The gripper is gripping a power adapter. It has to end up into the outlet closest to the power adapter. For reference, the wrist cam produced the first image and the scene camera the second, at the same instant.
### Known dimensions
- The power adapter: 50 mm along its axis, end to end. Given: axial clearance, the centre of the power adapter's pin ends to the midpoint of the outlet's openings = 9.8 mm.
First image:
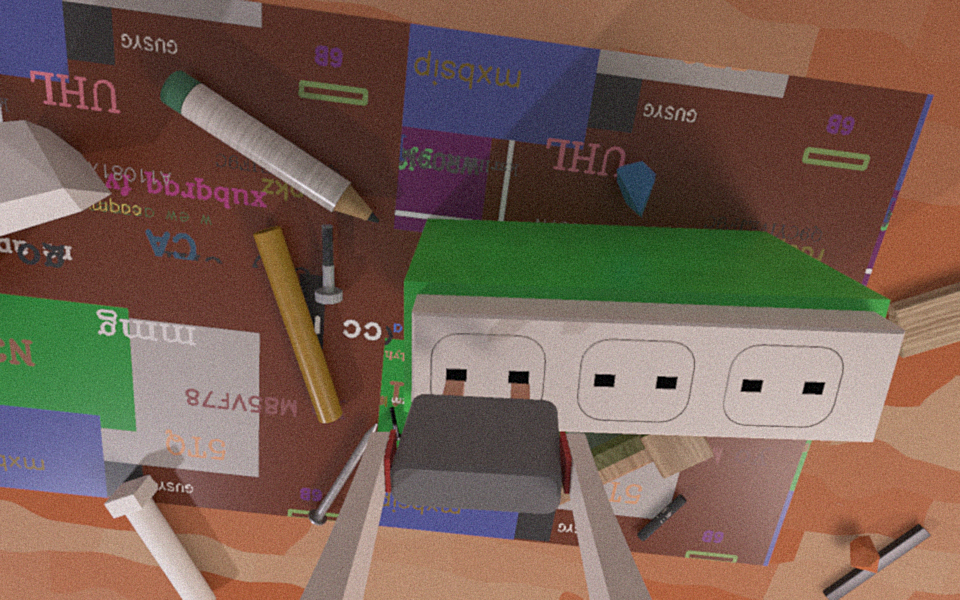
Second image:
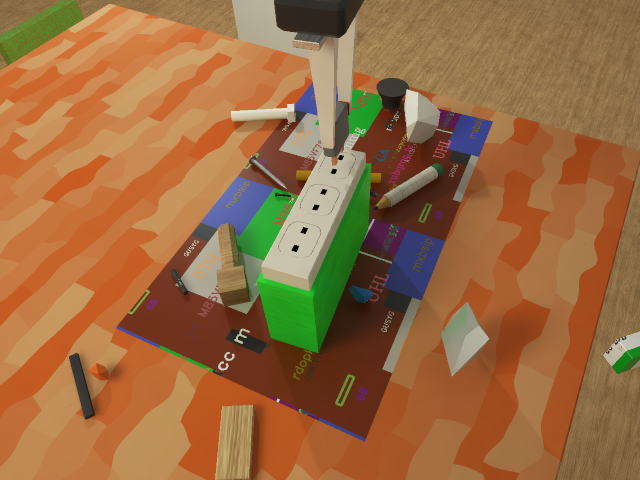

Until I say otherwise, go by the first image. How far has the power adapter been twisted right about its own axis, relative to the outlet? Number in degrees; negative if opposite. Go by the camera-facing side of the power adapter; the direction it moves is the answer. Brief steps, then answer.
Across its leading end, its midline runs from (446, 384) to (529, 388)
Matched to the outlet, that would run from (446, 383) to (529, 389)
So it's rolled about 2° left
=> -2
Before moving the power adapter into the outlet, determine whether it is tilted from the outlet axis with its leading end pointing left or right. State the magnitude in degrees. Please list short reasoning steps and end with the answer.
Leading end at (487, 386)
50 mm back along its center line: (474, 490)
If it were straight, that would be at (489, 476)
The difference has a component of 15.6 px left
At about 3.8 px/mm, that's 15.6 / 3.8 = 4.1 mm
Its tail end leans asin(4.1 / 50) = 5° that way, so its leading end points right
=> right, 5°
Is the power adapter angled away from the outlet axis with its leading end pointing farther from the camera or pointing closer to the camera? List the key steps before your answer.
Leading end at (487, 386)
50 mm back along its center line: (474, 490)
If it were straight, that would be at (489, 476)
The difference has a component of 14.8 px farther from the camera
At about 3.2 px/mm, that's 14.8 / 3.2 = 4.6 mm
Its tail end leans asin(4.6 / 50) = 5° that way, so its leading end points closer to the camera
=> closer
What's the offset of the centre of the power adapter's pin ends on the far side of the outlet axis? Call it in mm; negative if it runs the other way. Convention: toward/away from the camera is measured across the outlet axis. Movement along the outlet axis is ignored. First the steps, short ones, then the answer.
The first image: leading end at (487, 386), outlet at (487, 376)
The second image: leading end at (338, 157), outlet at (337, 164)
Let g be the gap along the axis, d the offset away from the first image's camera, and s the offset to the right in the first image
s ≈ 0.0 mm
In the first image it looks 3.4 mm out along the axis: 0.45 g + 0.89 d = 3.4
In the second image it looks 7.0 mm out along the axis: 0.74 g + 0.19 d - 0.65 s = 7.0
Solving: g = 9.7 mm, d = -1.1 mm
=> -1.1
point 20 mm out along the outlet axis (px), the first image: (488, 404)
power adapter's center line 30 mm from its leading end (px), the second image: (335, 132)
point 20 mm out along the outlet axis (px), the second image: (337, 149)
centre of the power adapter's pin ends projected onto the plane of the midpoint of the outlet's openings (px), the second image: (338, 164)
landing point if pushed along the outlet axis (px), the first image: (487, 373)
